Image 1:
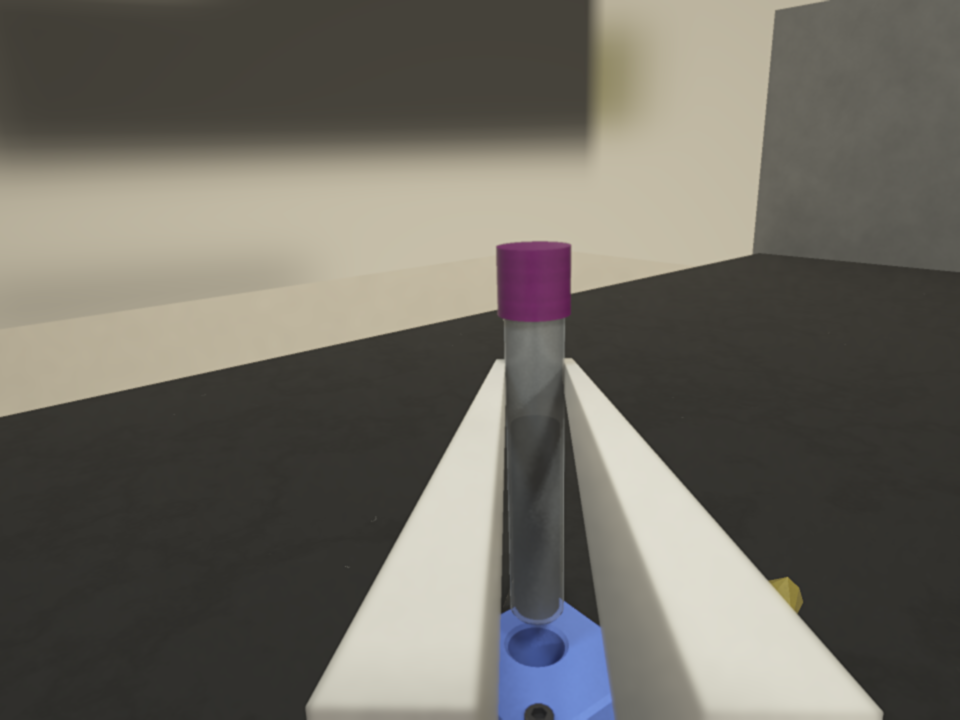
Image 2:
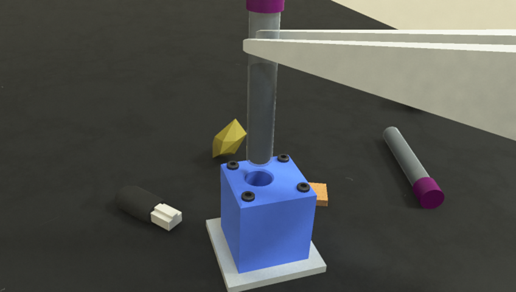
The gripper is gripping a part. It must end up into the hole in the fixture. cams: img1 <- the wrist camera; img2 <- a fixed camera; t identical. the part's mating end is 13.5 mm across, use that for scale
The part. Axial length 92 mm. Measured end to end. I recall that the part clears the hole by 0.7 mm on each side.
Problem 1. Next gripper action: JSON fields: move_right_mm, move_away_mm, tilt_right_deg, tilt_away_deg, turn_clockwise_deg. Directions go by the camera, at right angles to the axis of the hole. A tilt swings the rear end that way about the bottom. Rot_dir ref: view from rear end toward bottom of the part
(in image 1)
{"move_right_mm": -0.2, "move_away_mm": -0.1, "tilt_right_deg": 0, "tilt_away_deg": -1, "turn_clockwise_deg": 0}
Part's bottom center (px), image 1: [537, 609]
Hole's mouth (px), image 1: [536, 643]
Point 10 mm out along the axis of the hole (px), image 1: [536, 611]
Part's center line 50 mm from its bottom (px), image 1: [535, 427]
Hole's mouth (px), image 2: [258, 177]
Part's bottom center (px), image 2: [259, 160]
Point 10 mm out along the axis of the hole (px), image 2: [259, 161]
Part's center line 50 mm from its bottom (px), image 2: [262, 69]
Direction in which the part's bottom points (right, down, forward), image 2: [-0.03, 0.86, 0.51]
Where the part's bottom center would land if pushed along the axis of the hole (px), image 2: [258, 176]
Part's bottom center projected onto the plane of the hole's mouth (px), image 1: [537, 643]
